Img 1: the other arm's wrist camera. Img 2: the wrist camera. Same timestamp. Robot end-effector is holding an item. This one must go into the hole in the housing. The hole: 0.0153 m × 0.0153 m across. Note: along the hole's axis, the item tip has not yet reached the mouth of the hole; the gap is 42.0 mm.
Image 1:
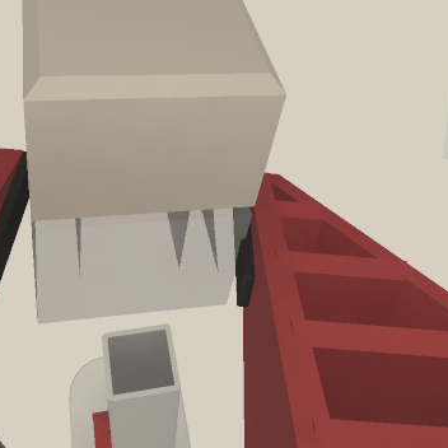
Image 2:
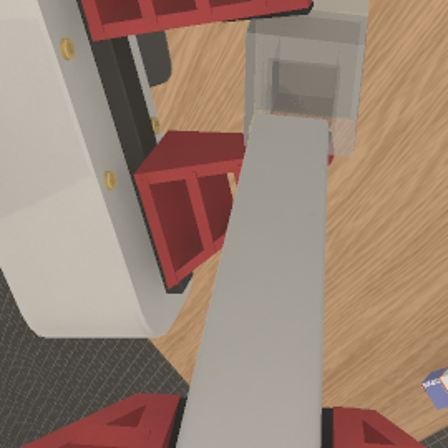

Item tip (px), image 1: (140, 360)
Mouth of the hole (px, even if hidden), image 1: (124, 238)
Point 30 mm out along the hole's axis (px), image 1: (115, 335)
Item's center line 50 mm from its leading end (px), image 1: (140, 445)
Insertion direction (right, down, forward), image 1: [0.14, -0.73, -0.67]
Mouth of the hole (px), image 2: (302, 97)
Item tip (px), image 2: (289, 153)
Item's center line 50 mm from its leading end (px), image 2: (274, 273)
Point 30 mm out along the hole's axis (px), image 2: (290, 152)
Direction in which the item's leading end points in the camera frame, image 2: [0.01, -0.60, 0.80]
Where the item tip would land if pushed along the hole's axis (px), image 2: (305, 74)
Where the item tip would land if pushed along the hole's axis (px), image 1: (158, 234)
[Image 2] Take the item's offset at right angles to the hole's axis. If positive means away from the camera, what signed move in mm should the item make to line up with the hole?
+5.7 mm
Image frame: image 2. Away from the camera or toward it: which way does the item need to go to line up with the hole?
away
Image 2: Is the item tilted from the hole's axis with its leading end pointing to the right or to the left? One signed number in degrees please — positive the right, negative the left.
-2
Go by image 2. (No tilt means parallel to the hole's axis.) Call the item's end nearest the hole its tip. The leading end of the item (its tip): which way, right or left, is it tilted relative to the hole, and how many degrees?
Left, 2°
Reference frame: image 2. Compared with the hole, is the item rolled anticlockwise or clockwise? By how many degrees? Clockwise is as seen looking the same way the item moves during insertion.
0 degrees
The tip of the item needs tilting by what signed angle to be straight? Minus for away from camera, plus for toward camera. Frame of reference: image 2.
+5°
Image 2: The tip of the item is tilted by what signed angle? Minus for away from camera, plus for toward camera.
-5°
